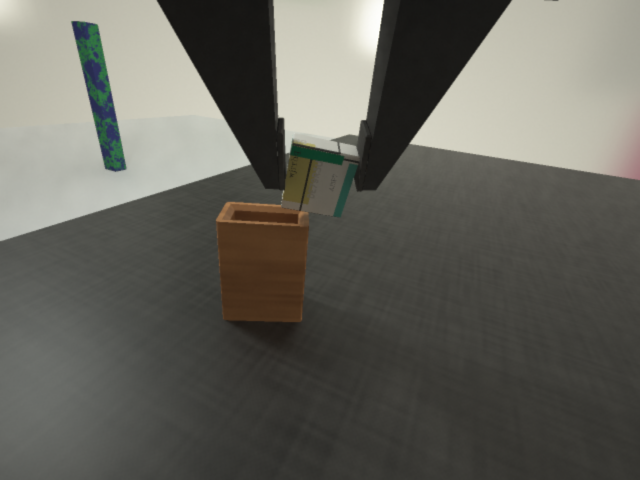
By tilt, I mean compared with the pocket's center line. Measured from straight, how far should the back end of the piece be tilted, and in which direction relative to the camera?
13°, away from the camera
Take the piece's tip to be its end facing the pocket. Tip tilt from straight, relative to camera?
13° away from the camera.
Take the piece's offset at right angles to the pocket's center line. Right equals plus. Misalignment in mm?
17.4 mm
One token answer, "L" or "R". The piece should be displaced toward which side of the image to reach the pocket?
L
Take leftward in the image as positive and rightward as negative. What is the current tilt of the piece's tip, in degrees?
7°
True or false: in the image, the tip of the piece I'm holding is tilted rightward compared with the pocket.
False
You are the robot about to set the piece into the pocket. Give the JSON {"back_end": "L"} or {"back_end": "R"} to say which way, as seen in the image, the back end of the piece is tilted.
{"back_end": "R"}
